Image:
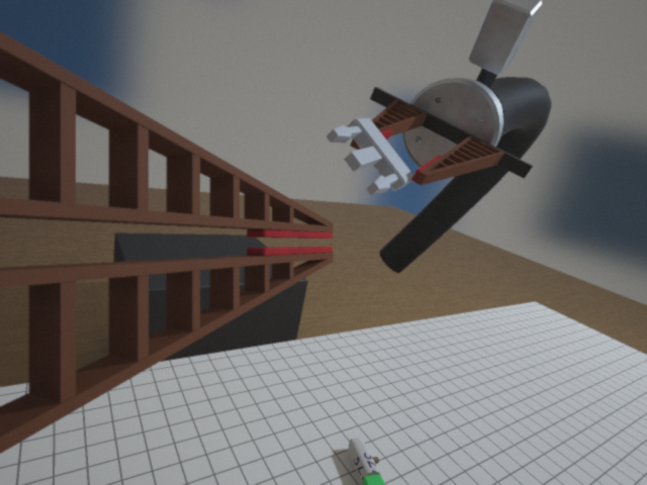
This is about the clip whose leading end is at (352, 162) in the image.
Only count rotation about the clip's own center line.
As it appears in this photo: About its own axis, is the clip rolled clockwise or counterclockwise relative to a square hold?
clockwise
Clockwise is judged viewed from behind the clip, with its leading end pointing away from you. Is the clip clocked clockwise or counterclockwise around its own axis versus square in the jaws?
counterclockwise
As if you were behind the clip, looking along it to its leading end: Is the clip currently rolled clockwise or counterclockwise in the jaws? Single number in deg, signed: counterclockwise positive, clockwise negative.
+23
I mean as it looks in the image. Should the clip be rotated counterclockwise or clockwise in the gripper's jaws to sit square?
counterclockwise
